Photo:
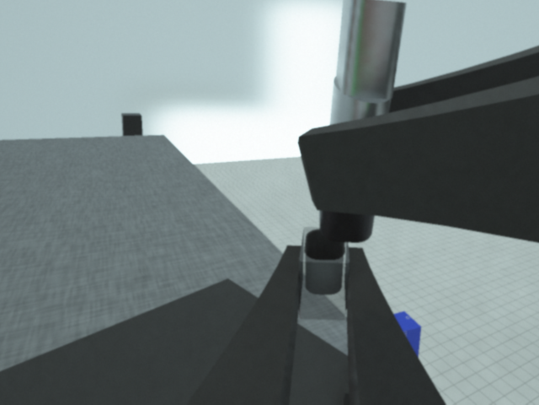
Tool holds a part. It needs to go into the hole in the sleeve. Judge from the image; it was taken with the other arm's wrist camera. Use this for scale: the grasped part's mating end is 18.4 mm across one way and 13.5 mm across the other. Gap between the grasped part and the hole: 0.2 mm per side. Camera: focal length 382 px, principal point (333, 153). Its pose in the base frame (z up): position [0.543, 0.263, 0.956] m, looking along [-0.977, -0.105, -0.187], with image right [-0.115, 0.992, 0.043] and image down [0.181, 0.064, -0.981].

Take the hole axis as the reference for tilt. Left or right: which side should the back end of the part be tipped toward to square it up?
Left
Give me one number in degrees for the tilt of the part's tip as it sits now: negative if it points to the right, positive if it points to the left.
+3°
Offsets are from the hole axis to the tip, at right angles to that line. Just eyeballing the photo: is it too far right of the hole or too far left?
It's too far right.
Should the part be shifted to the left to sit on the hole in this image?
Yes
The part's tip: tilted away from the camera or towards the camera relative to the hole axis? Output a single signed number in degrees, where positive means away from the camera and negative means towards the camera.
0
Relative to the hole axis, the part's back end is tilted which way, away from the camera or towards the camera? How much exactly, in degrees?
0°
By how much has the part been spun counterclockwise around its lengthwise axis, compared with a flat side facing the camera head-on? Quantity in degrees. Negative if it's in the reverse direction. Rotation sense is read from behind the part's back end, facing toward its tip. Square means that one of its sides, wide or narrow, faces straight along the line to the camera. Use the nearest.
8
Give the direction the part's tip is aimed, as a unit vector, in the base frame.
[-0.17, -0.07, -0.98]
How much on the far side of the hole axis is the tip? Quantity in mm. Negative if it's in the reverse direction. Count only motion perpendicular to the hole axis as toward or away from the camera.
-32.5
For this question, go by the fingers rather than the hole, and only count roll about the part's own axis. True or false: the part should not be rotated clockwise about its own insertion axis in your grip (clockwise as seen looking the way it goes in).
False
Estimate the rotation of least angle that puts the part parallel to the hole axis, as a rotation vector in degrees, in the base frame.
[3, 1, -1]
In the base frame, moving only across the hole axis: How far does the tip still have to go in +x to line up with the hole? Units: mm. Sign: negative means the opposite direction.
-31.2
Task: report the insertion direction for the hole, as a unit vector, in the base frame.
[-0.18, -0.02, -0.98]
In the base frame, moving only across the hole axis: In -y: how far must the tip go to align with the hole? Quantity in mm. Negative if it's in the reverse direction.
8.9
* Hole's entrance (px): (325, 243)
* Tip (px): (344, 223)
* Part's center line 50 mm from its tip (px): (367, 27)
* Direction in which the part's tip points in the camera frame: [-0.09, 0.93, 0.36]
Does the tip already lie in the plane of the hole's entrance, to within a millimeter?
No
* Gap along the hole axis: 29.1 mm
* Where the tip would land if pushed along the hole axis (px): (339, 308)
